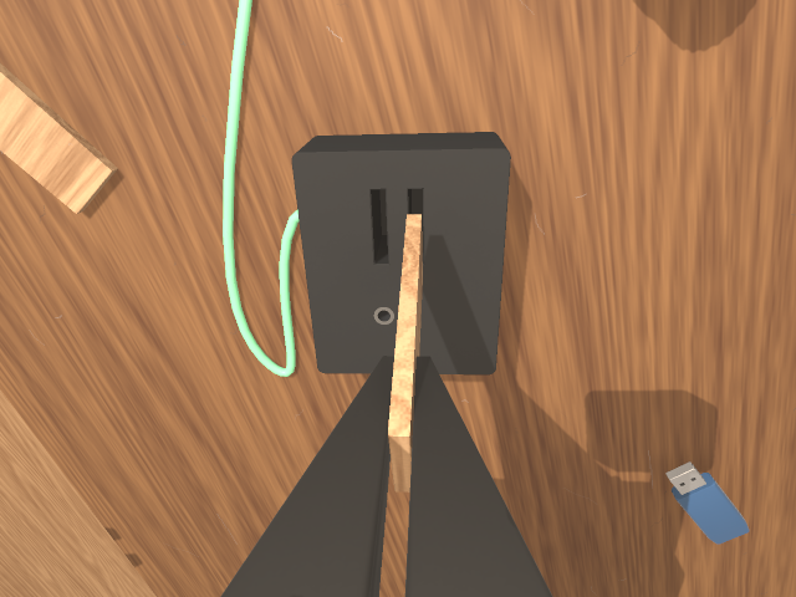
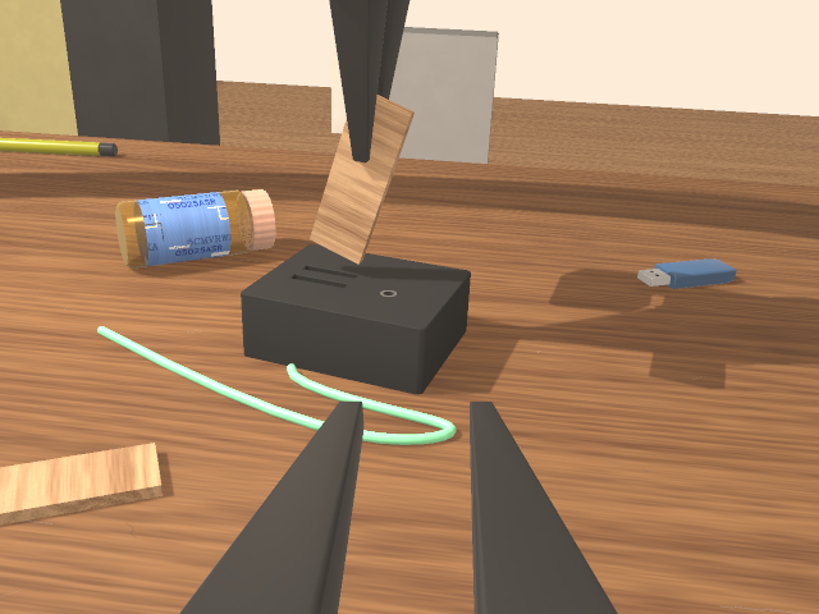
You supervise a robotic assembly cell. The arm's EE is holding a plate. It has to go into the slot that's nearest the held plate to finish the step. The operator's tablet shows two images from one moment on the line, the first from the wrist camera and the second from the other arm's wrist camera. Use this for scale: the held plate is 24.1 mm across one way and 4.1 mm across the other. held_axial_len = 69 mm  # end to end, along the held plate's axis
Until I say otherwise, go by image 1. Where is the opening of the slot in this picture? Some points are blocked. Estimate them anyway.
(416, 228)

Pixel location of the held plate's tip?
(415, 247)

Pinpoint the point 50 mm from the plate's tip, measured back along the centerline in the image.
(406, 388)

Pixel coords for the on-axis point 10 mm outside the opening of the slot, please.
(415, 239)

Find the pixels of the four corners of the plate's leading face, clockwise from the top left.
(406, 214), (421, 214), (422, 277), (409, 277)

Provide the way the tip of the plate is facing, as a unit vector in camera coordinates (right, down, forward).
[0.06, -0.71, 0.70]

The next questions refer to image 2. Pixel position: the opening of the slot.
(330, 271)

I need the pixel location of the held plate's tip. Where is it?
(335, 250)

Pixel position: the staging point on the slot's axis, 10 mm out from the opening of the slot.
(330, 249)

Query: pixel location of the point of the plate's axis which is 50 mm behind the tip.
(370, 144)

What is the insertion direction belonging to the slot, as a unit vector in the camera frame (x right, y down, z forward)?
[-0.04, 0.91, 0.42]

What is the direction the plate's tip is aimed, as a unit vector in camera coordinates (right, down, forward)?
[-0.32, 0.80, 0.51]

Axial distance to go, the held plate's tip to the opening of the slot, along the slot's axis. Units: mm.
10.1 mm

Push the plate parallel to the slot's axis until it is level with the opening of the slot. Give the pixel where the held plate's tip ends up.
(335, 272)

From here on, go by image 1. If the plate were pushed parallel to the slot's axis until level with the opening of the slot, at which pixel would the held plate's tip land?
(416, 235)

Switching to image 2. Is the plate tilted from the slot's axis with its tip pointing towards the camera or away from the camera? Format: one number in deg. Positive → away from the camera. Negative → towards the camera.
9

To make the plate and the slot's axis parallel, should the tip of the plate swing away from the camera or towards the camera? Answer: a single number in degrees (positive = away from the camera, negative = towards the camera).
-9

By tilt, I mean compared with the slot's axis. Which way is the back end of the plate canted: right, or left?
It's canted right.

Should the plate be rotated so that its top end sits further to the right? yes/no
no

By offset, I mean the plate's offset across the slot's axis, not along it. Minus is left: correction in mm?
-2.2 mm

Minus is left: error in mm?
2.2 mm
